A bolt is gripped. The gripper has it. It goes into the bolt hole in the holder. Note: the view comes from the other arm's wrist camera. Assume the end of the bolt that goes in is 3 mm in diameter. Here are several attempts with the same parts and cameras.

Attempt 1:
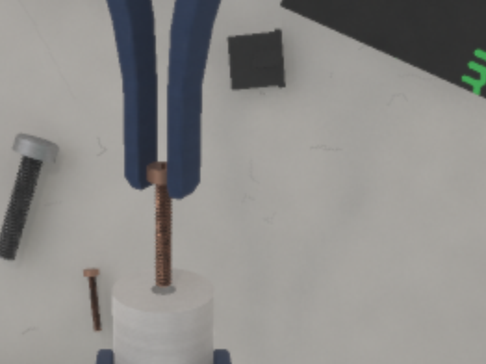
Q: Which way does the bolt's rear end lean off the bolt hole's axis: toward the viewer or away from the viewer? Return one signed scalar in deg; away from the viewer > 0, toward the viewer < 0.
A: 0

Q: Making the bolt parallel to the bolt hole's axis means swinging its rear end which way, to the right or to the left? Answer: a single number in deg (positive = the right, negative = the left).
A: 0
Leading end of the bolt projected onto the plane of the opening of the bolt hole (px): (163, 289)
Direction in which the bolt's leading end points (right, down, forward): [0.00, 0.91, 0.42]

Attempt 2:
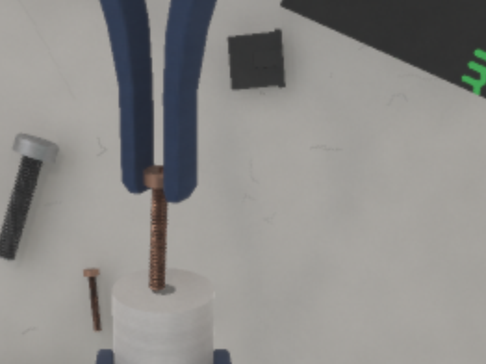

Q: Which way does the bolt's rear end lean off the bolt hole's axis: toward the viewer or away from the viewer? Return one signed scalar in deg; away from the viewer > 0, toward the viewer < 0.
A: 0

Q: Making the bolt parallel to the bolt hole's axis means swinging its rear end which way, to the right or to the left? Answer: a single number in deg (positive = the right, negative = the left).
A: -2
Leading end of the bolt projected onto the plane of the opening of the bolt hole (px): (156, 288)
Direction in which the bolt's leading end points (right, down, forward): [-0.03, 0.91, 0.42]

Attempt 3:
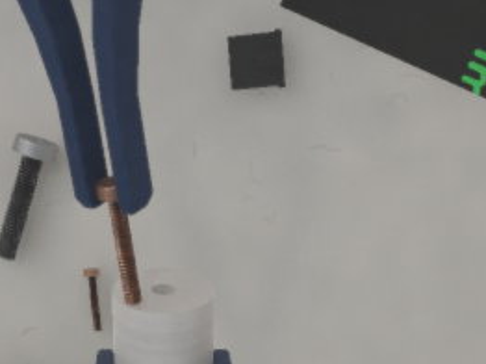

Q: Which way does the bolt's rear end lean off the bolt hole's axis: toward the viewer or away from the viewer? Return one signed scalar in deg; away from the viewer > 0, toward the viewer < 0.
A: -1

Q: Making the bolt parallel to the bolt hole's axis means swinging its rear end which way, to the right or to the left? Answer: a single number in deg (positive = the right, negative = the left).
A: 8
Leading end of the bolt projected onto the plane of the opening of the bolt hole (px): (133, 310)
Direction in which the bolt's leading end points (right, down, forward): [0.14, 0.89, 0.43]

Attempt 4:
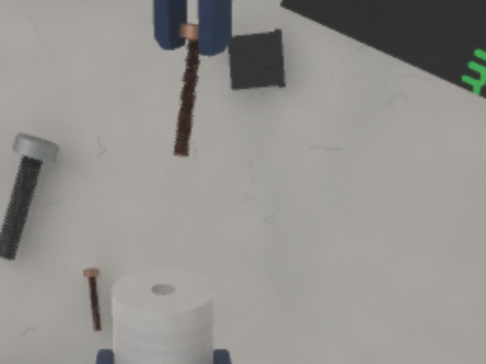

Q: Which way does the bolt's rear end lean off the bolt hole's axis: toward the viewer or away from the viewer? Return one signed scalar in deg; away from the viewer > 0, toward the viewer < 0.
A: 10

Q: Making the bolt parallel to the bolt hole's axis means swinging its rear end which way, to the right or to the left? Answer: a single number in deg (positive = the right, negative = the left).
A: -7
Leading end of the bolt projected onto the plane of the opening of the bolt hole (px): (179, 280)
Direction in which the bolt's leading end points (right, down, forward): [-0.12, 0.96, 0.25]

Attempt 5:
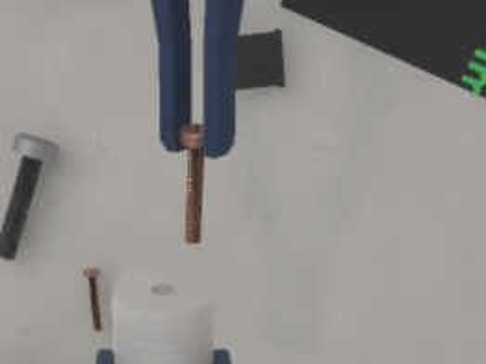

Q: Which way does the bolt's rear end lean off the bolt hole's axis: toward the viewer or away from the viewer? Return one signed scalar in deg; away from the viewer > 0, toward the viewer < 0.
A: -6

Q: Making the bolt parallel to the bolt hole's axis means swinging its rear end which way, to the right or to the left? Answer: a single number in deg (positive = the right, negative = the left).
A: -1
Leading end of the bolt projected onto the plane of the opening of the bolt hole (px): (192, 270)
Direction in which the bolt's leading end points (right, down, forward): [-0.02, 0.86, 0.51]

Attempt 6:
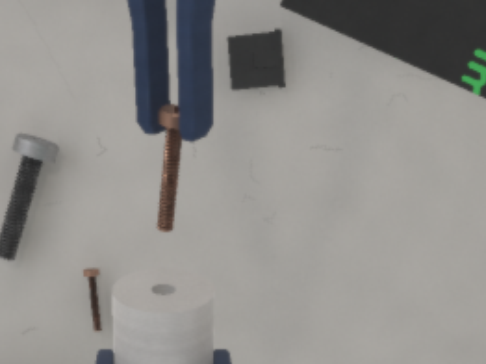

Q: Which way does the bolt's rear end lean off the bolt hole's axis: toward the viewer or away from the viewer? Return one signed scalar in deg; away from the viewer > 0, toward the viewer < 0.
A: -4

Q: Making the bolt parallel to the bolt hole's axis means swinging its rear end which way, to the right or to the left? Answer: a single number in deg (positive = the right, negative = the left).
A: -5
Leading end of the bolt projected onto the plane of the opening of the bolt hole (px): (164, 282)
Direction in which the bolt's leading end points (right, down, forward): [-0.09, 0.88, 0.47]
